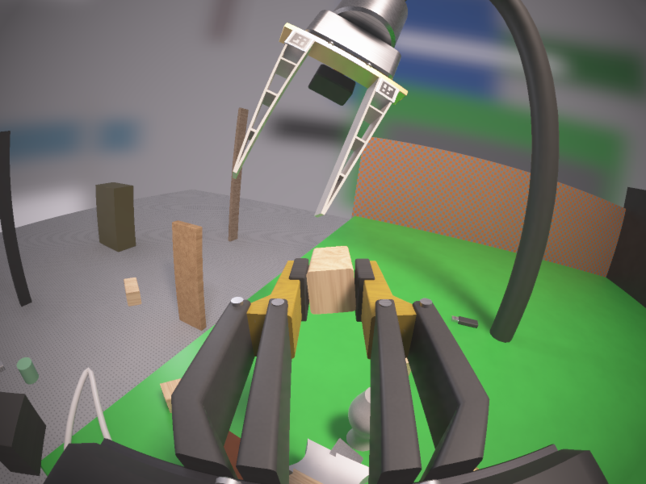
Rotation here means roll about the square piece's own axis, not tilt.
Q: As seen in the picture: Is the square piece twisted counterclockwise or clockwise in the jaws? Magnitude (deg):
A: counterclockwise, 5°
